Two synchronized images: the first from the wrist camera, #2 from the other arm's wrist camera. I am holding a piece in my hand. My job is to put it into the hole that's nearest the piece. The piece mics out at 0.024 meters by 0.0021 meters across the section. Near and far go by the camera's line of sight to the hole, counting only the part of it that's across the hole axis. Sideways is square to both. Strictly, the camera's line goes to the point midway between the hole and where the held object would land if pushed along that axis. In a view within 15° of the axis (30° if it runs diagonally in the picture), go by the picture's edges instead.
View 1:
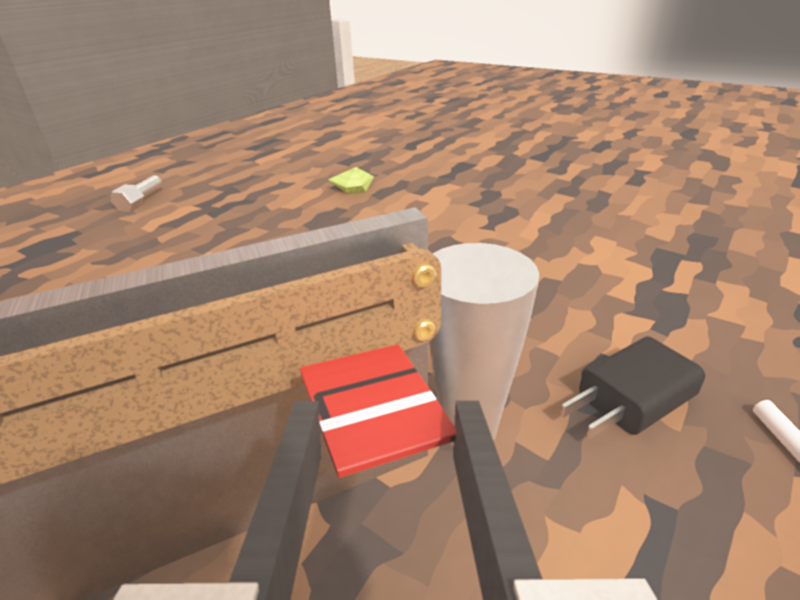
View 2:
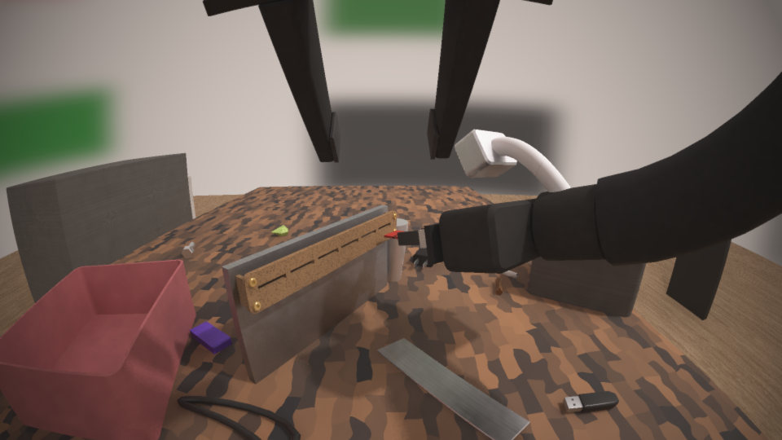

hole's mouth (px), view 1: [346, 318]
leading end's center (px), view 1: [350, 358]
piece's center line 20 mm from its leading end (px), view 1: [379, 413]
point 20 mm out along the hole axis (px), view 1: [379, 367]
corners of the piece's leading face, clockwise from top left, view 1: [299, 366], [398, 343], [398, 350], [300, 374]
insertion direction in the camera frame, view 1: [-0.43, -0.50, 0.75]
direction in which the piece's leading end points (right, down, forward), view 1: [-0.37, -0.46, 0.81]
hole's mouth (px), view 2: [384, 226]
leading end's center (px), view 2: [390, 233]
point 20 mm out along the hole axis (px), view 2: [402, 229]
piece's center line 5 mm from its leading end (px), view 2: [394, 234]
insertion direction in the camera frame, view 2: [-0.87, -0.13, 0.47]
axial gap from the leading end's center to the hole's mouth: 0.0083 m
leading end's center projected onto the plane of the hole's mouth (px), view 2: [383, 232]
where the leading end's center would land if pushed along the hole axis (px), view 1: [339, 338]
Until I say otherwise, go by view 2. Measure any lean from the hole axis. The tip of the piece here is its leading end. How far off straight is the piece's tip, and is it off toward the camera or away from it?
4°, away from the camera
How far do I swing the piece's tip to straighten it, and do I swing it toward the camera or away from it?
4°, toward the camera
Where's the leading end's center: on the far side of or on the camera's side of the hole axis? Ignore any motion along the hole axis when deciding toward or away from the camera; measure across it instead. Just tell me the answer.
camera's side
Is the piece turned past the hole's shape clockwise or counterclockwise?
clockwise
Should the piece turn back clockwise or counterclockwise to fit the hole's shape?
counterclockwise
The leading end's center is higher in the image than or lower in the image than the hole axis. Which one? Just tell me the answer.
lower
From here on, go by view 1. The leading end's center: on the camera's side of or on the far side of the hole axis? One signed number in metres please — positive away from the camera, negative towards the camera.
0.0042
